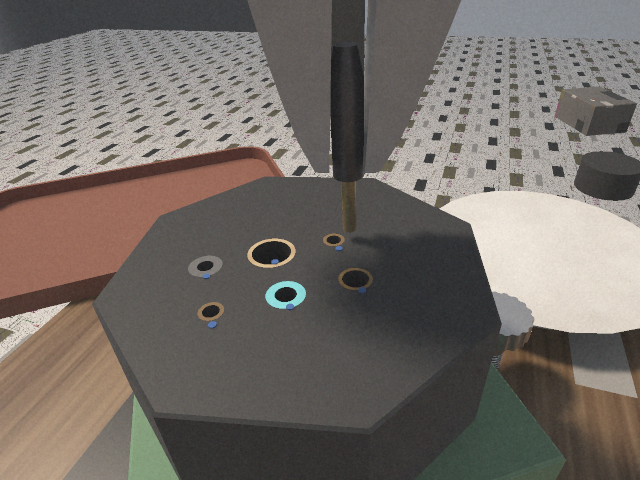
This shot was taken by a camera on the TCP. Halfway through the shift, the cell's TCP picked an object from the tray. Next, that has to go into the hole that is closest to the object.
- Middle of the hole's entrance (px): (333, 239)
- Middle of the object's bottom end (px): (349, 230)
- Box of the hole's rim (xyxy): [326, 235, 341, 244]
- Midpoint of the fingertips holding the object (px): (345, 162)
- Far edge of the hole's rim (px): (333, 235)
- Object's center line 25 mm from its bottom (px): (347, 150)
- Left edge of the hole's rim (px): (326, 240)
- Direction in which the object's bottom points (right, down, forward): [0.06, 0.82, 0.58]
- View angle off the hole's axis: 55 degrees
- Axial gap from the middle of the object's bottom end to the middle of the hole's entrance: 3 mm
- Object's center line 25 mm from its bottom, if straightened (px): (349, 150)
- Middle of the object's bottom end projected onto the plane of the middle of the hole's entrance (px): (349, 238)
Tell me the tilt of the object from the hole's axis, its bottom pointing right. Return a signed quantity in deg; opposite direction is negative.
1
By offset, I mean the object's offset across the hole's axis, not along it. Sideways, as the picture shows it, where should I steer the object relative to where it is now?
Further left
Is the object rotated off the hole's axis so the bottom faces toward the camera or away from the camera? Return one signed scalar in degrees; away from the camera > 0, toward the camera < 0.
0
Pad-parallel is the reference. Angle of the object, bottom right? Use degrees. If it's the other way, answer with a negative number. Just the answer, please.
3
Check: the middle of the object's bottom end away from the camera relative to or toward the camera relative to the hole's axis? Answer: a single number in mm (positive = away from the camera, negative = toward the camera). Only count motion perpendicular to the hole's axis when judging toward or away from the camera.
0
